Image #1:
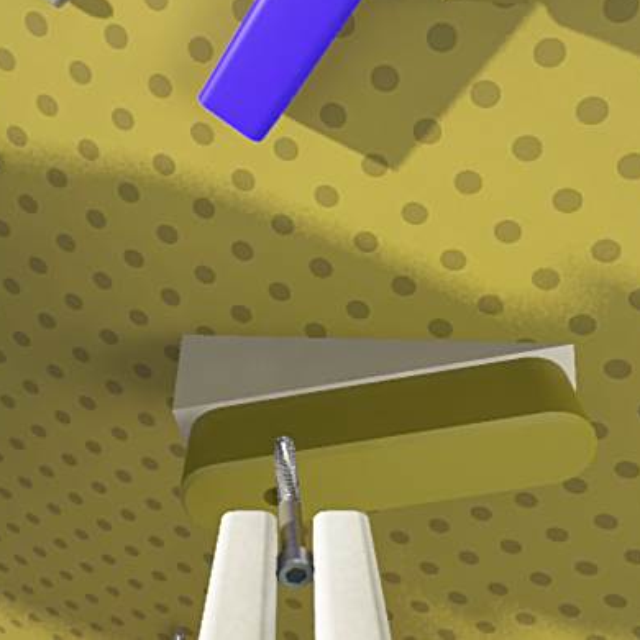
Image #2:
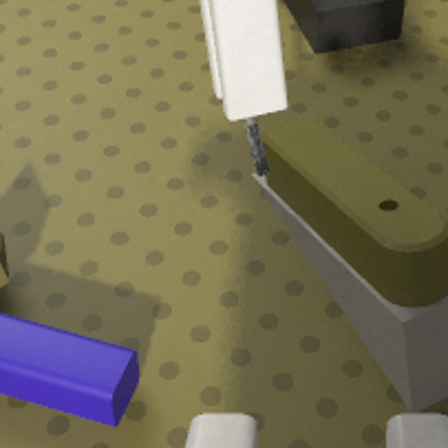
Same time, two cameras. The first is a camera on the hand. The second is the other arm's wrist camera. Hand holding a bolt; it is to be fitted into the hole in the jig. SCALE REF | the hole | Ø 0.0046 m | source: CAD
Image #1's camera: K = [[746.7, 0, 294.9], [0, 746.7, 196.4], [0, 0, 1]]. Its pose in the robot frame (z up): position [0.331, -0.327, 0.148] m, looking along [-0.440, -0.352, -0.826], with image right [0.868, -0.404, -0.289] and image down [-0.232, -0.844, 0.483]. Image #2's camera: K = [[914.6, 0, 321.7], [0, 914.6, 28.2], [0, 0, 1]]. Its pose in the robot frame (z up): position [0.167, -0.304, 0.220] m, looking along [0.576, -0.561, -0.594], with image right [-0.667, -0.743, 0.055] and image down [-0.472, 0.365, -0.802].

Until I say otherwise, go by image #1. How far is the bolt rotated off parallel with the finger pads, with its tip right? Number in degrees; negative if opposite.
-4

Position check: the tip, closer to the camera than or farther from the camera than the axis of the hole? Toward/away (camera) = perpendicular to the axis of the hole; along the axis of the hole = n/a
Closer

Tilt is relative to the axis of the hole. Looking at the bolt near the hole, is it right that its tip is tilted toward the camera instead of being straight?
No

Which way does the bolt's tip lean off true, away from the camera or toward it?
Away

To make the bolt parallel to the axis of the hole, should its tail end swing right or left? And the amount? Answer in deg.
Left, 4 degrees
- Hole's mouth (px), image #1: [276, 496]
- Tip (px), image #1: [283, 444]
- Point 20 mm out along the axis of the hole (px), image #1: [273, 601]
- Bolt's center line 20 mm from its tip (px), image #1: [294, 557]
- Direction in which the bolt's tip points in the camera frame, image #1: [-0.08, -0.36, 0.93]
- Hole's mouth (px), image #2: [388, 205]
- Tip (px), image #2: [263, 172]
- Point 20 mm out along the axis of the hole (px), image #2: [382, 127]
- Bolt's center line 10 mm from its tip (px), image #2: [252, 131]
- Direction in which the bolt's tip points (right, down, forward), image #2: [0.20, 0.93, 0.31]
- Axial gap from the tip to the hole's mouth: 14.8 mm
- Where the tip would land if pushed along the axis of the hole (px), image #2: [271, 230]
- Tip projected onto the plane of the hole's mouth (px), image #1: [285, 376]

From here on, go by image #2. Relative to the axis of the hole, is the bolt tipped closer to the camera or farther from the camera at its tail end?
Farther

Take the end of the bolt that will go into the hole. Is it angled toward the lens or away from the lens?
Toward the lens
